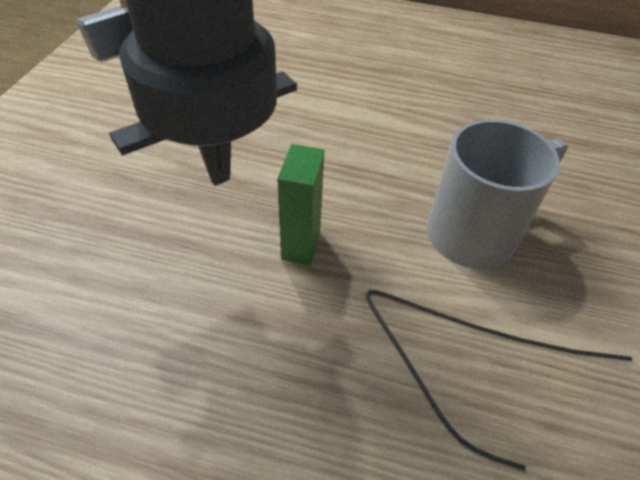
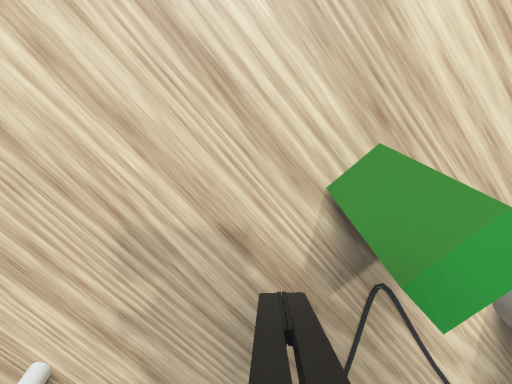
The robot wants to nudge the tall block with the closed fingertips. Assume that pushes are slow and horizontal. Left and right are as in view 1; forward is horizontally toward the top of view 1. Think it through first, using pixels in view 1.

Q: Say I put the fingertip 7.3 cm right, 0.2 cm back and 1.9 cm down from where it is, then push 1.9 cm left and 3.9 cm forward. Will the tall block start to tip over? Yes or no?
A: Center of mass: (301, 208)
Path: (325, 205) to (300, 167)
The push is 9.3 cm up, and the edge of the base is 2.4 cm past the center of mass.
Tipping takes table friction over about 0.3, and most tables have more.
Answer: Yes
